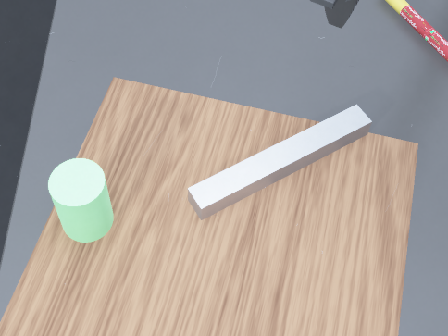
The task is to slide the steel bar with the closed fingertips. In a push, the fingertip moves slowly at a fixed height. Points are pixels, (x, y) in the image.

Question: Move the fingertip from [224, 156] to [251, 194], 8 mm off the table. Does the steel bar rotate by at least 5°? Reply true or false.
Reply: true

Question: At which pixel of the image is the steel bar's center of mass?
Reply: [282, 160]

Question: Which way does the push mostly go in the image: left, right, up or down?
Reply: down
